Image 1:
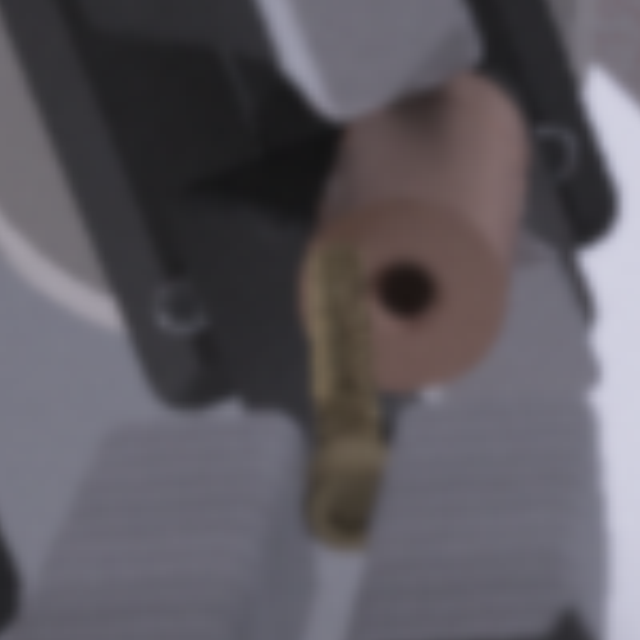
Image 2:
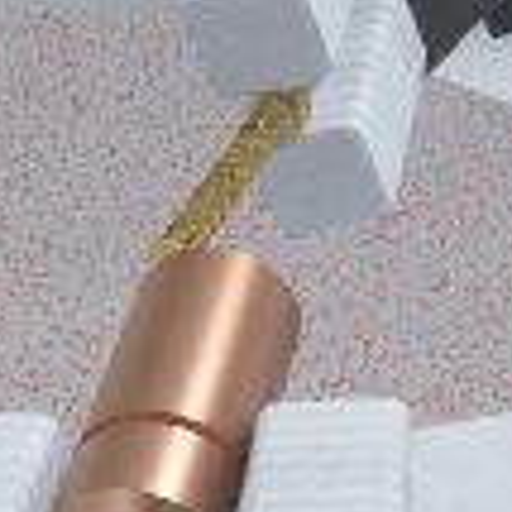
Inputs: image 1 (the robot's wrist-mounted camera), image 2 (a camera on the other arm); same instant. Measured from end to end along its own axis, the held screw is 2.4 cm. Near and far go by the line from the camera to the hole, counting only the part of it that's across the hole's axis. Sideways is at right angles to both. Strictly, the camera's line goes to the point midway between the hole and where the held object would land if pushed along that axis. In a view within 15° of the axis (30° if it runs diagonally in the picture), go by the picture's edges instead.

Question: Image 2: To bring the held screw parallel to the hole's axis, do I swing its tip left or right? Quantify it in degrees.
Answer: 9.1° right
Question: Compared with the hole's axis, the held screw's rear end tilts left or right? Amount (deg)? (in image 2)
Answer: 9.1° right
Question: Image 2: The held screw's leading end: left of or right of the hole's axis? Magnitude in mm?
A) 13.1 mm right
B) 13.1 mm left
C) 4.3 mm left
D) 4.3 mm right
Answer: C
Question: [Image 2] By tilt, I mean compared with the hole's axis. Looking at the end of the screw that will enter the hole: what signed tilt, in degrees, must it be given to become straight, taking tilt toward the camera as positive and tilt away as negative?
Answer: -2.3°
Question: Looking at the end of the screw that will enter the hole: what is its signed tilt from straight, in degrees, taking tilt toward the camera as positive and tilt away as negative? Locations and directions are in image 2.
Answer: 2.3°
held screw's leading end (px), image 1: (337, 266)
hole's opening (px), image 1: (404, 295)
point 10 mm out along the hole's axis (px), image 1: (387, 371)
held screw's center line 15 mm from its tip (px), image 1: (347, 408)
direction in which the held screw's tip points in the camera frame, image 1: [-0.18, -0.33, 0.93]
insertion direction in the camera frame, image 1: [-0.04, -0.24, 0.97]
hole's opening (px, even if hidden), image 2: (218, 315)
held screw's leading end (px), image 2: (168, 261)
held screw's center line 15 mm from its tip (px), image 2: (243, 158)
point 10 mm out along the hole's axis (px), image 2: (248, 227)
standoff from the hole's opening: 3.0 mm
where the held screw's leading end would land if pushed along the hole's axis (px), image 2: (158, 289)
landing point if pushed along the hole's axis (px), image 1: (343, 245)
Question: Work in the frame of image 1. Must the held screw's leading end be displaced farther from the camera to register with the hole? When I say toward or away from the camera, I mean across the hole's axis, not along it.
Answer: yes
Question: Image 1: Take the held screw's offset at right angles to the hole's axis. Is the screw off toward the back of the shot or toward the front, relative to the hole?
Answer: Toward the front
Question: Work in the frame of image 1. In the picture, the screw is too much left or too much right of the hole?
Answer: Too much left
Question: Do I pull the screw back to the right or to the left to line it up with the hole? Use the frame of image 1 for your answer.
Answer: right
